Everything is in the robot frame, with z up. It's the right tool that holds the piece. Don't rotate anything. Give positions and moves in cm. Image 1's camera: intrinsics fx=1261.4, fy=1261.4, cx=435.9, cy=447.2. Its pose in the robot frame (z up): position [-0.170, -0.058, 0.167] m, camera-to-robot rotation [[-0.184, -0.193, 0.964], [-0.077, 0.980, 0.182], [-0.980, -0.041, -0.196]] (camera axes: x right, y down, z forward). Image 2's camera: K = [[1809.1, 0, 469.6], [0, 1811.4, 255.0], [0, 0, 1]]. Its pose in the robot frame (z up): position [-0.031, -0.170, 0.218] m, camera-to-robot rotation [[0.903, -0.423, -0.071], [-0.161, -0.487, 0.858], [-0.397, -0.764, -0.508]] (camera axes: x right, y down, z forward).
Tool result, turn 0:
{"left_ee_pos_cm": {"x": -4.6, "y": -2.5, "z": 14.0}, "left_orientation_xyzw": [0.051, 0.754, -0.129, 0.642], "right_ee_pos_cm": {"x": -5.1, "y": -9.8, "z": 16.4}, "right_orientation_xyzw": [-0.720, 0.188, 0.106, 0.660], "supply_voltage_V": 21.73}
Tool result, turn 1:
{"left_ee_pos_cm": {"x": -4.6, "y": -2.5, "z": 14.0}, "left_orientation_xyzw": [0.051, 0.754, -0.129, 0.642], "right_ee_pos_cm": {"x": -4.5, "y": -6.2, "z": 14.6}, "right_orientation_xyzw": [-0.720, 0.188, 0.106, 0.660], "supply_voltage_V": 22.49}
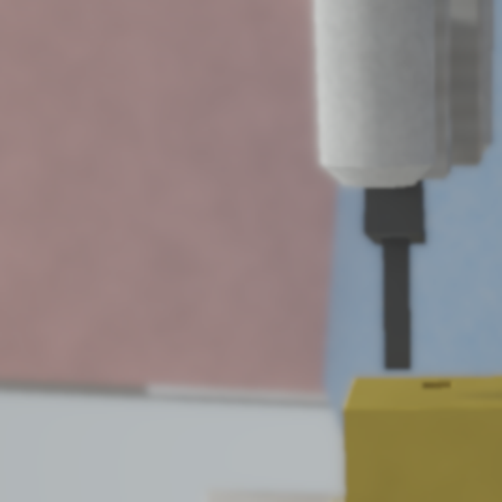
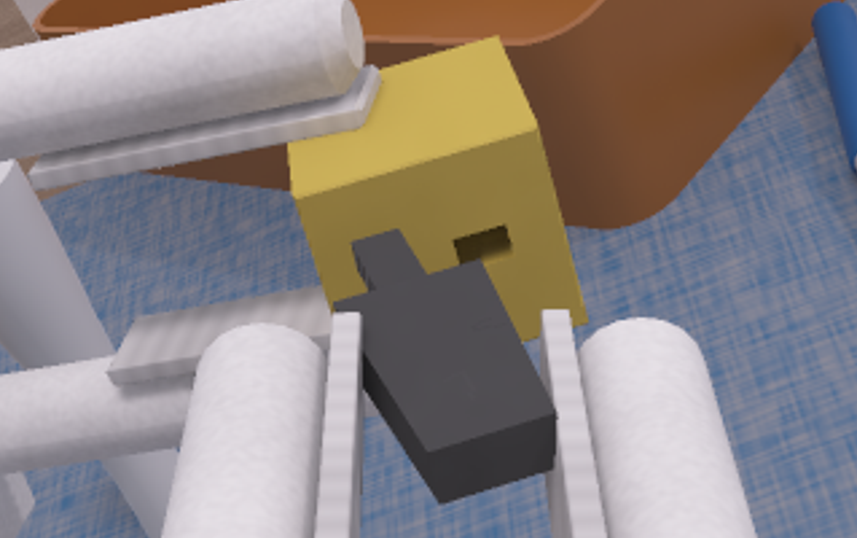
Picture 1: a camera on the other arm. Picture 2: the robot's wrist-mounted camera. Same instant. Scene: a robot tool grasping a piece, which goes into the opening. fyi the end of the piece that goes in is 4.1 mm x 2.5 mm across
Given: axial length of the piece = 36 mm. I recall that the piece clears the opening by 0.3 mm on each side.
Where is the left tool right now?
{"x": -4.6, "y": -2.5, "z": 14.0}
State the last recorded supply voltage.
22.49 V
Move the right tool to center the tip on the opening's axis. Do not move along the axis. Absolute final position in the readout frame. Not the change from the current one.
{"x": -3.7, "y": -6.2, "z": 14.1}
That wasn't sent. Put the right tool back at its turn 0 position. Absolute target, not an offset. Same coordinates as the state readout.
{"x": -5.1, "y": -9.8, "z": 16.4}
